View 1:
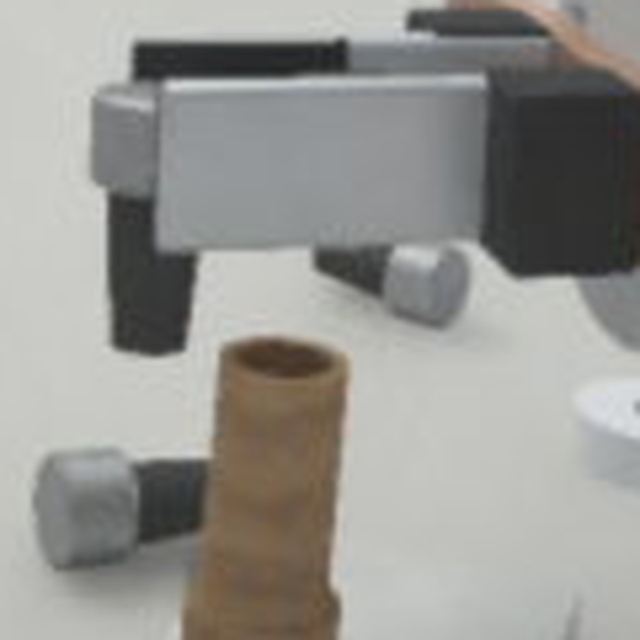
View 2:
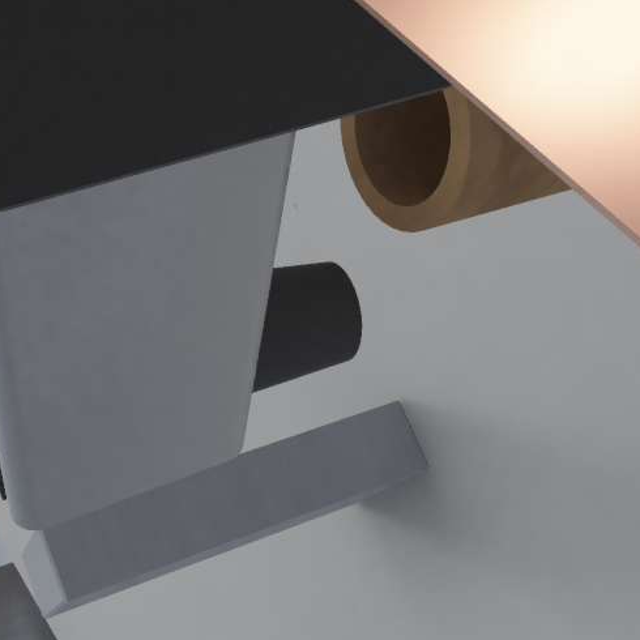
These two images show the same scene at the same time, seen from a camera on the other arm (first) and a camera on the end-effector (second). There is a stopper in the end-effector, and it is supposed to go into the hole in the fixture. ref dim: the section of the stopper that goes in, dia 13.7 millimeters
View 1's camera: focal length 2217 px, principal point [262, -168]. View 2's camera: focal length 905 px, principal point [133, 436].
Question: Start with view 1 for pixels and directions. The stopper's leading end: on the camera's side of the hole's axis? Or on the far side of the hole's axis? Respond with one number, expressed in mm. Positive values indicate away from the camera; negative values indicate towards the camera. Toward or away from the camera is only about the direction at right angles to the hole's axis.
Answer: -6.5

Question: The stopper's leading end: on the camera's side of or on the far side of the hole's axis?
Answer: camera's side

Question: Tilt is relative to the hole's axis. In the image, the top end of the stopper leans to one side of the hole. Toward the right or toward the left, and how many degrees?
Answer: Toward the left, 2°

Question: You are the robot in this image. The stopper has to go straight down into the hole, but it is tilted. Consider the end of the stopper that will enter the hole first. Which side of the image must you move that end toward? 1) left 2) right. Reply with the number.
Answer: 1

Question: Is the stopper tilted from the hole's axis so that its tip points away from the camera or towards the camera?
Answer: towards
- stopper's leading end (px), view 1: [148, 345]
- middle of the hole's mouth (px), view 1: [284, 360]
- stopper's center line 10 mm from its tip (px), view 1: [152, 274]
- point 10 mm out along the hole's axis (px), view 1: [290, 292]
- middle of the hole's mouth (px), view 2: [399, 130]
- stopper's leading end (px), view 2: [335, 312]
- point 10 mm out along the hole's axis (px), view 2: [304, 152]
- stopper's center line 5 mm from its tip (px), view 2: [293, 321]
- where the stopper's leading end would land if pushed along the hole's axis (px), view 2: [357, 305]
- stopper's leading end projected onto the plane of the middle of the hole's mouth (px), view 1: [146, 365]

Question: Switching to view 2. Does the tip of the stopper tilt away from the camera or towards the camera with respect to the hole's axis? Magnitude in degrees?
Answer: towards, 4°
